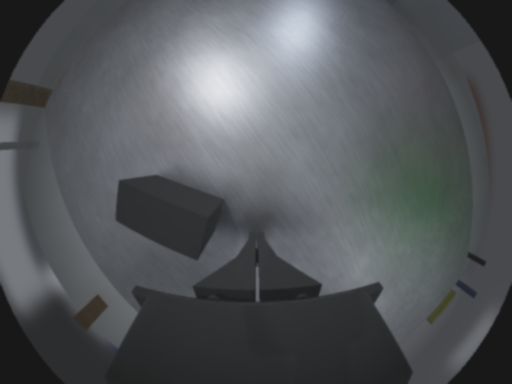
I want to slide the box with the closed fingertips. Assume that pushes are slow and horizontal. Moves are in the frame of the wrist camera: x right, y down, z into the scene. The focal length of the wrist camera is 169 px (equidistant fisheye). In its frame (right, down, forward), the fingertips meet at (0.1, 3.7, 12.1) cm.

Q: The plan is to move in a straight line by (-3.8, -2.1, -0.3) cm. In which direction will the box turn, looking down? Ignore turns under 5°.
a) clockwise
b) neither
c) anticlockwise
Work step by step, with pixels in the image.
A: The push goes from (256, 241) to (204, 214).
In the image, it goes mostly left.
The center of mass is at (171, 209). Projected to the push's height, it's at (180, 204).
The push's line passes through the center of mass.
Pushing left, through the center of mass, slides it with almost no turn.
Answer: b
